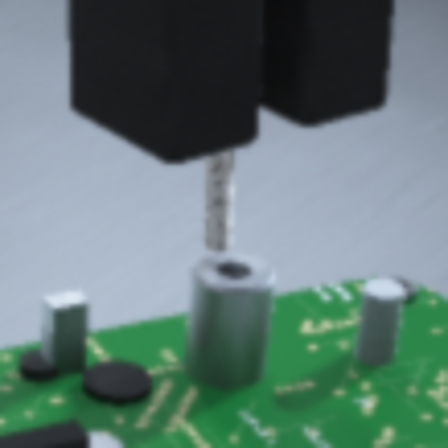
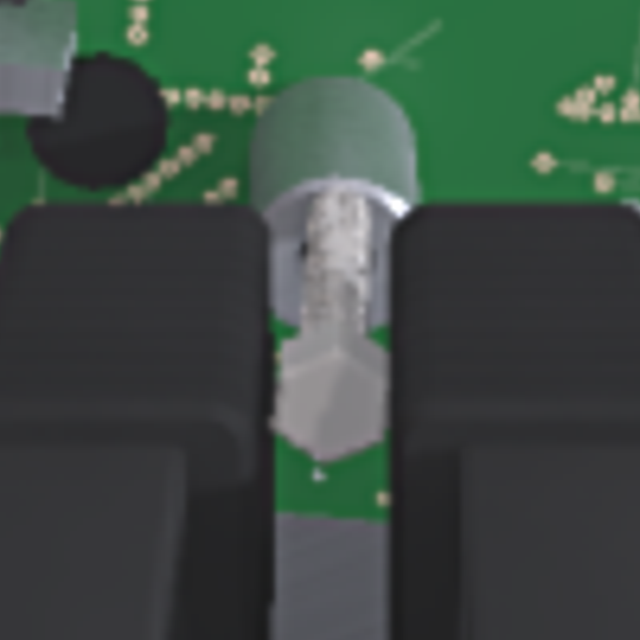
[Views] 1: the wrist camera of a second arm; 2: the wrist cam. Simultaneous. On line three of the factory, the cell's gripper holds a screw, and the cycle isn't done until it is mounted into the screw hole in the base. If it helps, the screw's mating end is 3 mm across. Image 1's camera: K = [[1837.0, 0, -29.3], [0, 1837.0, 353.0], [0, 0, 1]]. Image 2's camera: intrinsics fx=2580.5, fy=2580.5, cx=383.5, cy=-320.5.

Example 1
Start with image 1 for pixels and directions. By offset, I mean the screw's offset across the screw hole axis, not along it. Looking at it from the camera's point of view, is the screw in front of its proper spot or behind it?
behind
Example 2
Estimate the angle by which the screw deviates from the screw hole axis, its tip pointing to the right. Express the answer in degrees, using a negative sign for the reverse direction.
3
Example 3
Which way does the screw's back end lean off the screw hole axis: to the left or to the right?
Left
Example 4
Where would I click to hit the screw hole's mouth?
[234, 270]
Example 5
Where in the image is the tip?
[217, 246]
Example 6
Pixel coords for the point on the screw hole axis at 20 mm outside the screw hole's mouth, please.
[251, 90]
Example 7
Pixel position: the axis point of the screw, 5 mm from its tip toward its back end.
[219, 203]
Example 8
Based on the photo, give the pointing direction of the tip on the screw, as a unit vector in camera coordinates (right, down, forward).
[0.04, 0.87, 0.49]
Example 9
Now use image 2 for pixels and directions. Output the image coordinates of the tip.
[339, 214]
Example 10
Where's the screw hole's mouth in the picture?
[335, 261]
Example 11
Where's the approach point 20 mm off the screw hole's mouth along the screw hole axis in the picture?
[344, 502]
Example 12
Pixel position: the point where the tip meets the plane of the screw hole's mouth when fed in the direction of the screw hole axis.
[338, 202]
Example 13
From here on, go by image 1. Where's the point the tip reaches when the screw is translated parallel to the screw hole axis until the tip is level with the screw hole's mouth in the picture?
[216, 257]
